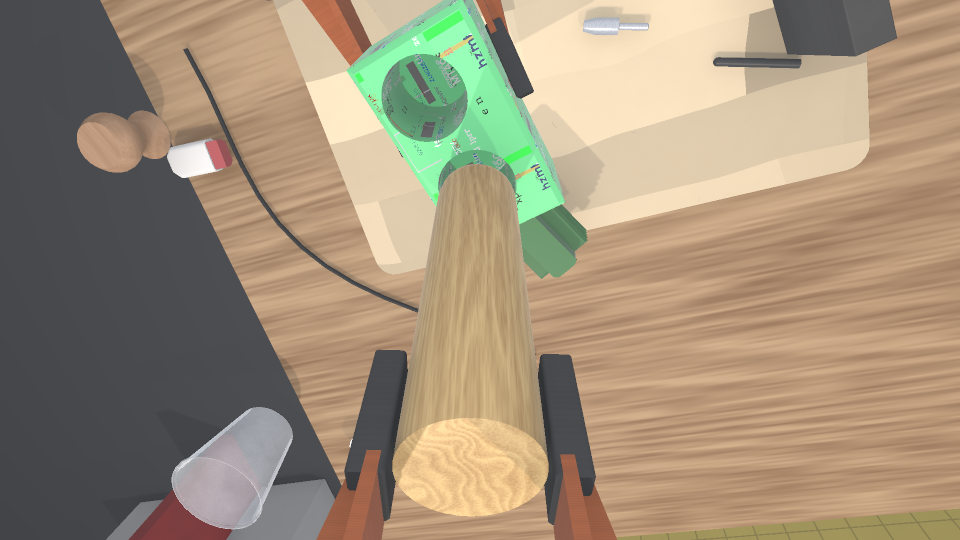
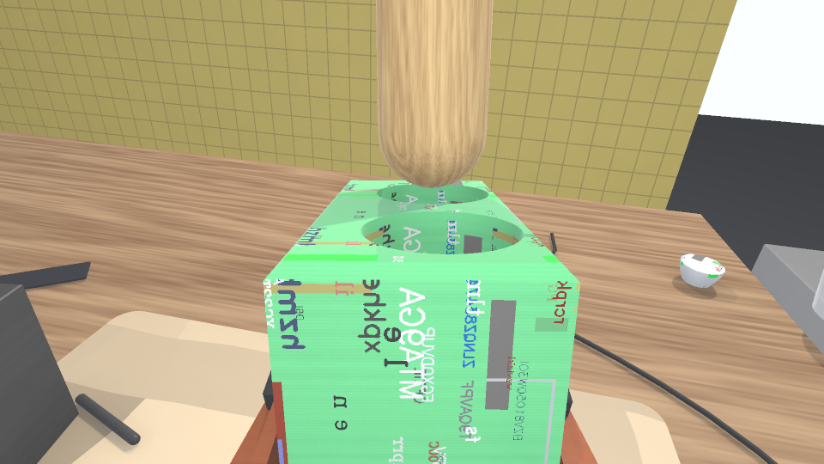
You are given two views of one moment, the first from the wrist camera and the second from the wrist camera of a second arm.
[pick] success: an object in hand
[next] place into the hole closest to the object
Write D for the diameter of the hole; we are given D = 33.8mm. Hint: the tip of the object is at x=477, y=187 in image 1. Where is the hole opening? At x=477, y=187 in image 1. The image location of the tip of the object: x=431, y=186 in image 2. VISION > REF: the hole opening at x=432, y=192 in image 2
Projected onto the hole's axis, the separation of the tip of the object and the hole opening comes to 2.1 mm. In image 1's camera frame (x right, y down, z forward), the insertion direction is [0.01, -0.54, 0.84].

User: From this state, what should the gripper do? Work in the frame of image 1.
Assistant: Move the object 0.9 mm further from the camera. Then push it straight in.
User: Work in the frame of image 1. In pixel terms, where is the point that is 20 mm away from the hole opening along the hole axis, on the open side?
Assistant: x=476, y=208
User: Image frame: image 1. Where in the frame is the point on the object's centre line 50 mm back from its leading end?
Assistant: x=475, y=247
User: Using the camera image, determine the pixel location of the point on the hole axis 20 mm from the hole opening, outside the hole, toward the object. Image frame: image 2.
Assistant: x=433, y=124
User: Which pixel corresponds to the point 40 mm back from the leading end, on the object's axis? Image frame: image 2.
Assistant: x=433, y=42
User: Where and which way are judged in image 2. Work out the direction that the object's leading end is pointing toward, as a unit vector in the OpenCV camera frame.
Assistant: [0.00, 0.96, 0.27]
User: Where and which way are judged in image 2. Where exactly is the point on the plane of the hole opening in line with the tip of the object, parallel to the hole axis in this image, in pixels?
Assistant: x=430, y=193
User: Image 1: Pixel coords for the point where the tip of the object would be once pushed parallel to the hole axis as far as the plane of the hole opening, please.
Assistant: x=477, y=185
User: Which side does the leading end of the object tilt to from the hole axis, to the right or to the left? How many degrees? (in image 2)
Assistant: 0 deg
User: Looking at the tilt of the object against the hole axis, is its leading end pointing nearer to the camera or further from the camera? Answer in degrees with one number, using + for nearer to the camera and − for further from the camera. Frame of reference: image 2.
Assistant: 0
